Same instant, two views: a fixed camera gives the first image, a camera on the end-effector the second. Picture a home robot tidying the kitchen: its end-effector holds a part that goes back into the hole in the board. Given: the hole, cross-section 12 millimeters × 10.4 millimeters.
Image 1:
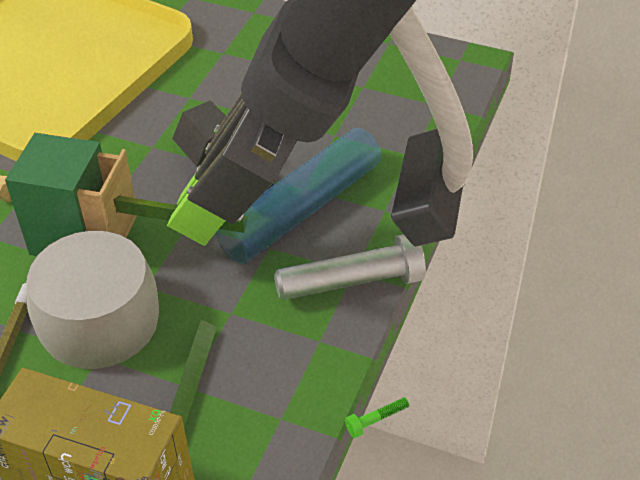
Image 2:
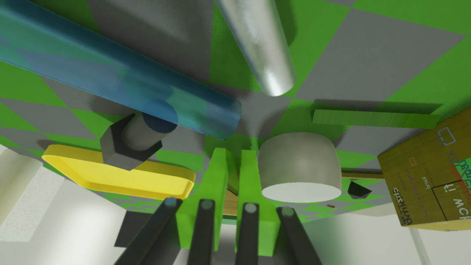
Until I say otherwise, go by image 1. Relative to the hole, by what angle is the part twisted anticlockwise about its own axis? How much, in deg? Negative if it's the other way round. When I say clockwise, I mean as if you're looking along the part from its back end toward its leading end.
0
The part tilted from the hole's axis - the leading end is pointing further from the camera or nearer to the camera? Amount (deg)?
0 degrees
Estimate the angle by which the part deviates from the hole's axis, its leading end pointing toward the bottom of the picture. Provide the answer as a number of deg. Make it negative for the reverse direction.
0
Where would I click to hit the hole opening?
[117, 202]
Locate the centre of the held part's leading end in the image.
[117, 202]
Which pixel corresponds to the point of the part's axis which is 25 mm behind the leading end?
[159, 209]
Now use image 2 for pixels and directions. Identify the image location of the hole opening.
[234, 189]
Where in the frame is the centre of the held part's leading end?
[234, 189]
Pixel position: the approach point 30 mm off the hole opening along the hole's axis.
[234, 177]
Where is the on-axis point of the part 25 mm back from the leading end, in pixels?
[235, 180]
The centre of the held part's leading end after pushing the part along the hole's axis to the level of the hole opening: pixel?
[234, 189]
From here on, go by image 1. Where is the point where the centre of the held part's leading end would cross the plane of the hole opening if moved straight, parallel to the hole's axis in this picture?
[117, 202]
